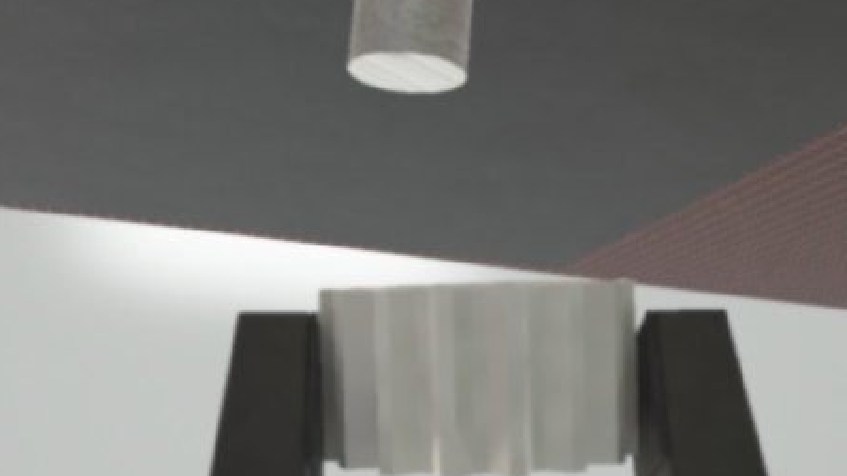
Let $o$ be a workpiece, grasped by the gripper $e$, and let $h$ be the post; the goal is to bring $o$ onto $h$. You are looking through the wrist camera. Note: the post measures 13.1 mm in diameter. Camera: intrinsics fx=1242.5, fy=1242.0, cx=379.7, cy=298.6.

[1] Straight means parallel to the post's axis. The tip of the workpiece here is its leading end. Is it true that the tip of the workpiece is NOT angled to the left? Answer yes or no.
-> no
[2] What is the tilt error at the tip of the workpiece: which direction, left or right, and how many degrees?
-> Left, 6°
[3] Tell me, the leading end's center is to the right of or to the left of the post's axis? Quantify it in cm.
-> Right, 0.92 cm
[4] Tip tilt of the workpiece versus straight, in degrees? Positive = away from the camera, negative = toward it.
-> -10°
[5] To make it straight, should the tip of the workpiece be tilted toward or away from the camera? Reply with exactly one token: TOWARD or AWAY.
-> AWAY
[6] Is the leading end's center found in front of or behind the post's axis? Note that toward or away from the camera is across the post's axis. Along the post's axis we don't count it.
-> In front
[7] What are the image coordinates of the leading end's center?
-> (474,284)
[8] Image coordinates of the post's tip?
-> (406,73)
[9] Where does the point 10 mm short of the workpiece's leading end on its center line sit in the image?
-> (477,380)
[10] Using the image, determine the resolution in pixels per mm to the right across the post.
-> 9.0
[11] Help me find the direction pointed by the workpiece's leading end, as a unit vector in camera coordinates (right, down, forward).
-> [-0.03, -1.00, -0.03]
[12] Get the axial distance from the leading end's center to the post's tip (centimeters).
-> 2.40 cm
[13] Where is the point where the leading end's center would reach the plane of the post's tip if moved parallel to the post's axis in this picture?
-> (492,63)
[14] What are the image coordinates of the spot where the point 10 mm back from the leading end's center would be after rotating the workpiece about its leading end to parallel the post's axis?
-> (467,380)
